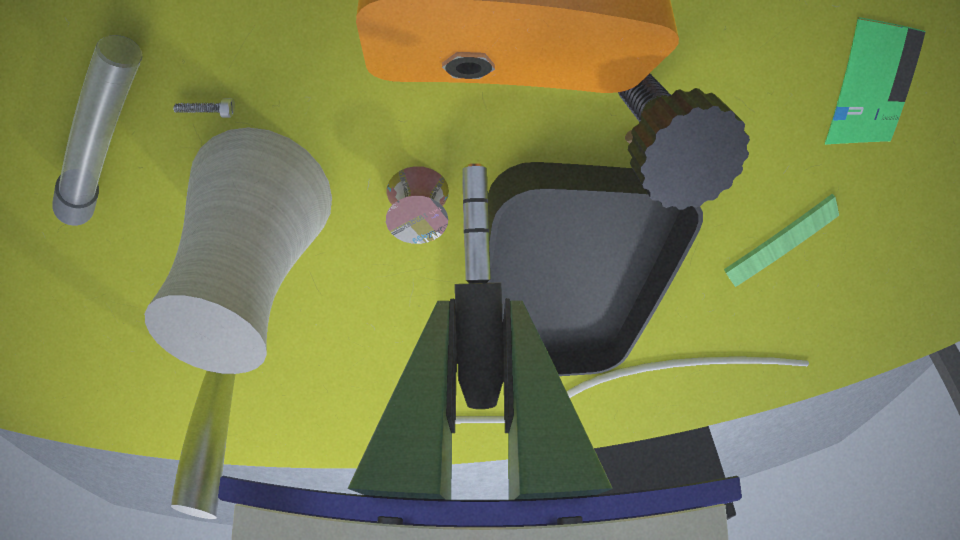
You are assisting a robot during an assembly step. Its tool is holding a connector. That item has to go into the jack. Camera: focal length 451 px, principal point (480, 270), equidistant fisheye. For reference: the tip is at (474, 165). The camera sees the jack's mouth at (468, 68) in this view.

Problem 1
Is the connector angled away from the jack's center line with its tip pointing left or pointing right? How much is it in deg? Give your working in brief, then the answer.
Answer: Tip at (474, 165)
50 mm back along its center line: (480, 362)
If it were straight, that would be at (476, 363)
The difference has a component of 3.8 px right
At about 3.99 px/mm, that's 3.8 / 3.99 = 1.0 mm
Its tail end leans asin(1.0 / 50) = 1° that way, so its tip points left
=> Left, 1°

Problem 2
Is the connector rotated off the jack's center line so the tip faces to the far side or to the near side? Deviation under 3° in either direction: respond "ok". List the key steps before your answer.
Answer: If it were straight, the connector would be seen about 74° from end-on
It's seen about 76° from end-on
Its tail end leans 76 - 74 = 2° to the far side, so its tip points to the near side
=> ok

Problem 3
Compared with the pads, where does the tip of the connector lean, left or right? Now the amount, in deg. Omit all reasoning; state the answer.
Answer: Left, 2°

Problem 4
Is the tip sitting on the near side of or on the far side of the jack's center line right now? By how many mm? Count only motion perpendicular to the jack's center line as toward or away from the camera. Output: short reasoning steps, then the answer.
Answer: Tip at (474, 165), jack at (468, 68)
Gap along the axis ≈ 28.6 mm
Pushed straight in, it lands at (473, 67)
Its miss has a component of 1.0 px to the near side
Scale that way ≈ 1.7 px/mm
Offset = 1.0 / 1.7 = 0.6 mm
=> Near side, 0.6 mm
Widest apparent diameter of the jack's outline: 26 px
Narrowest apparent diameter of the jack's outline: 12 px
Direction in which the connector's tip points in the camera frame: [-0.03, -1.00, 0.01]
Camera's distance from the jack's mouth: 12.7 cm
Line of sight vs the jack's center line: 61°
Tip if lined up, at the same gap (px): (469, 166)
